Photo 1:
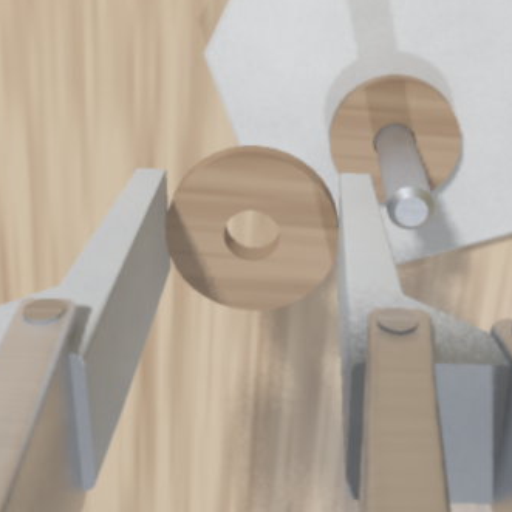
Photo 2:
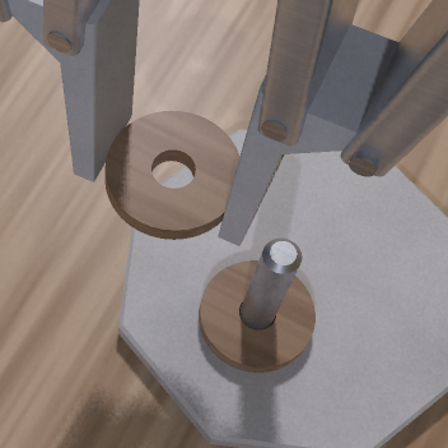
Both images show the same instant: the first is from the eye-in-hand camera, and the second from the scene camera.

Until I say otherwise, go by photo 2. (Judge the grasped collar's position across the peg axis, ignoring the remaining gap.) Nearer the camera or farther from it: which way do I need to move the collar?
Nearer the camera.
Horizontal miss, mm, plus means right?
-27.6 mm
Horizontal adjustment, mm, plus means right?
27.6 mm
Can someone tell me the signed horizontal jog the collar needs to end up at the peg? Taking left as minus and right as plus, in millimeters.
+27.6 mm
